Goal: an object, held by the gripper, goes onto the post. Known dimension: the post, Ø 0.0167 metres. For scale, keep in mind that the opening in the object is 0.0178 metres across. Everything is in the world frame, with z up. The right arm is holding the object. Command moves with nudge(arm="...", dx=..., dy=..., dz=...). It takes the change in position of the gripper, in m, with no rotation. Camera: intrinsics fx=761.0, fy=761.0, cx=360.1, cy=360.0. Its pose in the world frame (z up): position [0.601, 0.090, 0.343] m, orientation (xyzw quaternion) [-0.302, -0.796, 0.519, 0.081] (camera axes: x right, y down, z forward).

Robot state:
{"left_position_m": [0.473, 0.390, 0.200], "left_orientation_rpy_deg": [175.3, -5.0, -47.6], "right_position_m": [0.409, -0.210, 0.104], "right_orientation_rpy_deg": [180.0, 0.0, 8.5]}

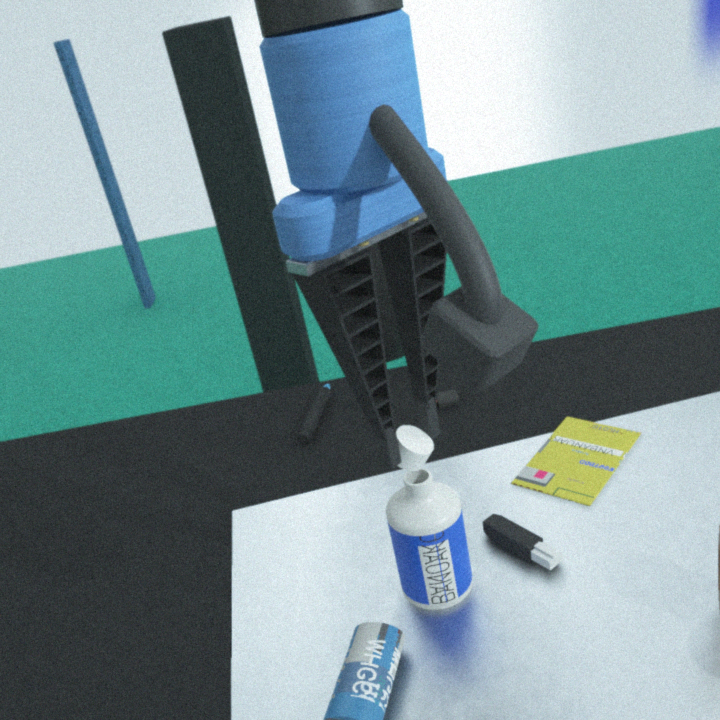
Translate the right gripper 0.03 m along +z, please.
nudge(arm="right", dx=0.000, dy=0.000, dz=0.030)

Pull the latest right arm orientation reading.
[180.0, 0.0, 8.5]

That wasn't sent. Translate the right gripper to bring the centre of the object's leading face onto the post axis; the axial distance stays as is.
nudge(arm="right", dx=-0.005, dy=0.001, dz=0.000)
